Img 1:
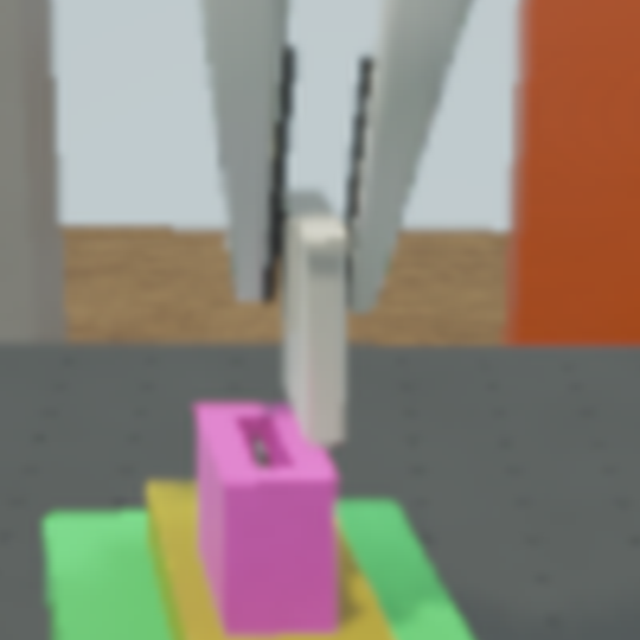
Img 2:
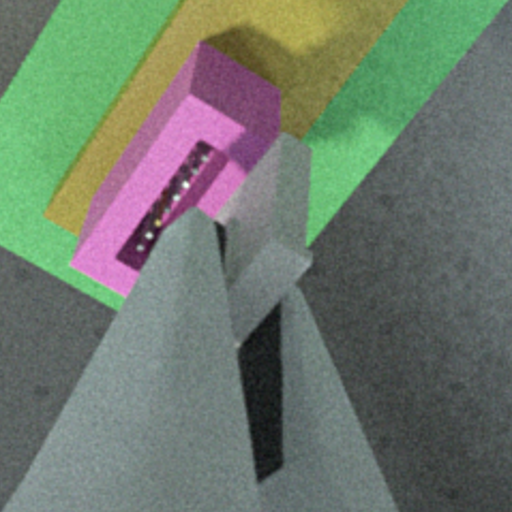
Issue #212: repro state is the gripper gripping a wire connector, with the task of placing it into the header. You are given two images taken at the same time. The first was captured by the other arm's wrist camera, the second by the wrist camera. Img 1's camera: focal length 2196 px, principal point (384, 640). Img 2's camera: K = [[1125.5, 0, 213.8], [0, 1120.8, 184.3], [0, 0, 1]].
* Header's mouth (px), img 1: (263, 441)
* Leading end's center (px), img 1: (313, 415)
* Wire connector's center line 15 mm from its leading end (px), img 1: (313, 311)
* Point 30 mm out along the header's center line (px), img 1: (262, 219)
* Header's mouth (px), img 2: (171, 209)
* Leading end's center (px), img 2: (250, 198)
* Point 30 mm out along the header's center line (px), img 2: (146, 329)
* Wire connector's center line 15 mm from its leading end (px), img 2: (241, 257)
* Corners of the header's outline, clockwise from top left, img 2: (199, 137), (232, 157), (144, 276), (113, 258)
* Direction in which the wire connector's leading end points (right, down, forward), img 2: [0.11, -0.49, 0.87]
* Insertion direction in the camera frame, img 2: [0.06, -0.45, 0.89]
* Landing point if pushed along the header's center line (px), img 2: (250, 195)
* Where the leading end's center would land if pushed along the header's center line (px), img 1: (313, 420)
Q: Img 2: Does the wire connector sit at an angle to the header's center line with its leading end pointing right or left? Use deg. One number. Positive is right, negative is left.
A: 2
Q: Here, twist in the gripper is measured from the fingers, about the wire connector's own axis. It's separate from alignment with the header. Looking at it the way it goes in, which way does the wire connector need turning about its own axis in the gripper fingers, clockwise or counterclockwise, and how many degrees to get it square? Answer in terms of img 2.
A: 11° clockwise
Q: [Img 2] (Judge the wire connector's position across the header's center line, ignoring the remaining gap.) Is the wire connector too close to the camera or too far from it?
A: Too close
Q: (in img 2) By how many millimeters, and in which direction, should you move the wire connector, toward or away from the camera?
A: 3.8 mm away from the camera
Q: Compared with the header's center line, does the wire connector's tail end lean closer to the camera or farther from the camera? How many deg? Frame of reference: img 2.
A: 3 degrees farther
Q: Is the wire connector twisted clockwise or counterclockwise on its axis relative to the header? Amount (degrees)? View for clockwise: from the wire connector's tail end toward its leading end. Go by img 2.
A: 1 degree clockwise
